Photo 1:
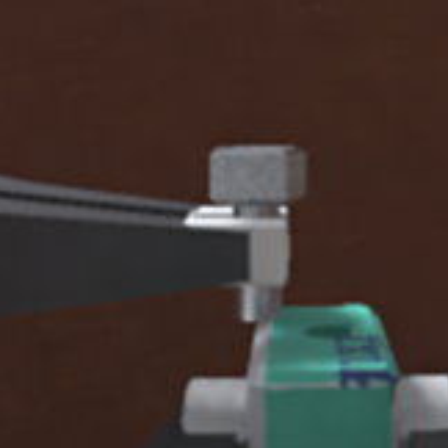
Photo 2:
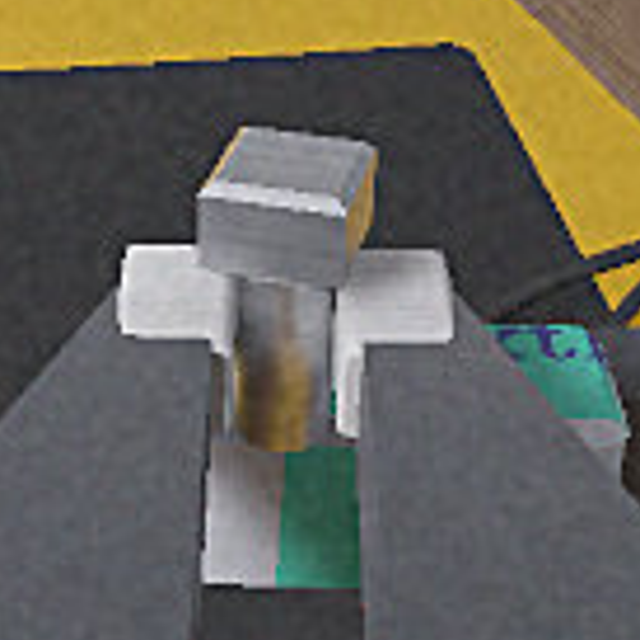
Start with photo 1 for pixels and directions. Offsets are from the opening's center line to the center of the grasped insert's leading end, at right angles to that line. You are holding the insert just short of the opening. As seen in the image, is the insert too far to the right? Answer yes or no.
No

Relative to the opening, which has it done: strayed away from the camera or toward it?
away

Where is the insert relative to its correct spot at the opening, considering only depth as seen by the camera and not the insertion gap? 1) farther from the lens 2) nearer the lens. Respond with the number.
1

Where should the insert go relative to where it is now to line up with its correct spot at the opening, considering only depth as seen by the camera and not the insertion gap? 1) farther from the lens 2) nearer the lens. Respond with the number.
2
